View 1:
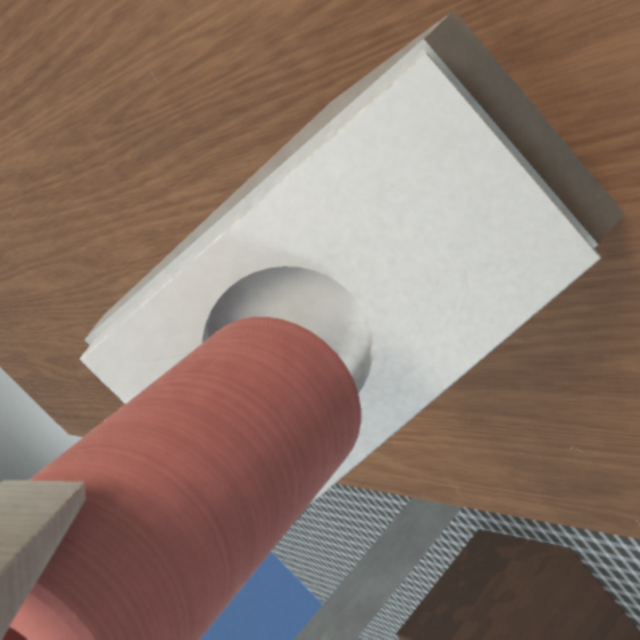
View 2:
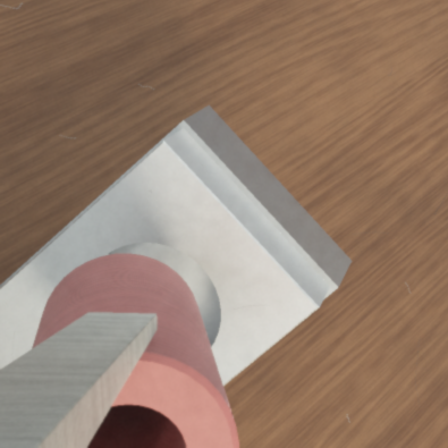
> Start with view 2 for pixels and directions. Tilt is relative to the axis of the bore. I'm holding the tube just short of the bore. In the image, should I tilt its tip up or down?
Up
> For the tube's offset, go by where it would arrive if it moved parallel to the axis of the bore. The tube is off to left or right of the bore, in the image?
Right
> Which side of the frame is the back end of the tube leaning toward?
Right
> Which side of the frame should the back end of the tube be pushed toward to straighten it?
Left
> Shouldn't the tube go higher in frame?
No
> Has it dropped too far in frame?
No
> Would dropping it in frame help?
Yes
